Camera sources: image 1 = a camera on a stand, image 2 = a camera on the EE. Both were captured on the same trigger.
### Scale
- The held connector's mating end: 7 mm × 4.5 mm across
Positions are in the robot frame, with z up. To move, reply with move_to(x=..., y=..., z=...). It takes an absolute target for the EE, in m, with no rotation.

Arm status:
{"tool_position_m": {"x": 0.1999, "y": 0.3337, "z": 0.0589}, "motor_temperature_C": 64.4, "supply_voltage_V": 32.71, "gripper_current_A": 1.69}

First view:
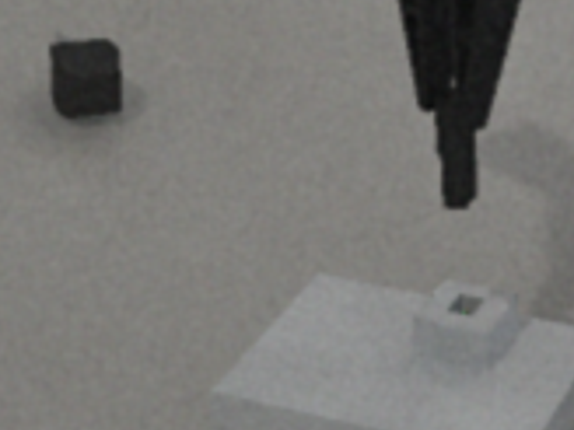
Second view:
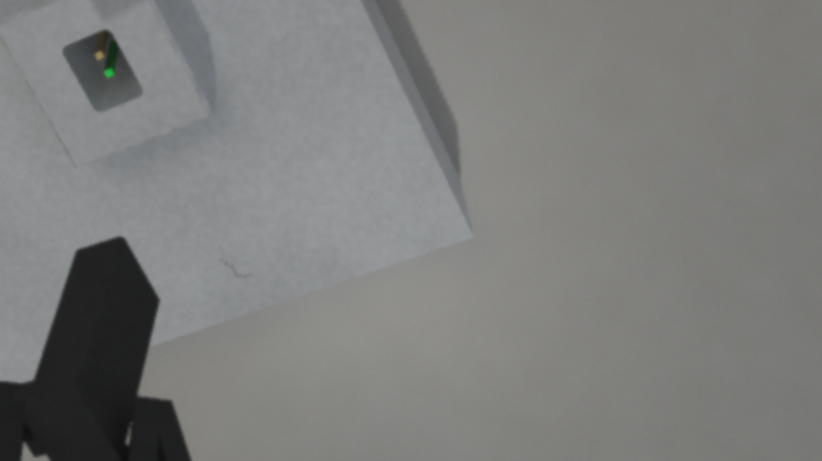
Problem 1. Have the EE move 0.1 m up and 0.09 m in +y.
move_to(x=0.1999, y=0.4237, z=0.1589)
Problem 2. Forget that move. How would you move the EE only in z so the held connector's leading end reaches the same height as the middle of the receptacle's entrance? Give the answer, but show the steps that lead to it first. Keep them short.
Now at {"x": 0.1999, "y": 0.3337, "z": 0.0589}
Move by {"x": 0.0000, "y": 0.0000, "z": -0.0241}
x: 0.1999 + 0.0000 = 0.1999
y: 0.3337 + 0.0000 = 0.3337
z: 0.0589 - 0.0241 = 0.0348
Answer: move_to(x=0.1999, y=0.3337, z=0.0348)
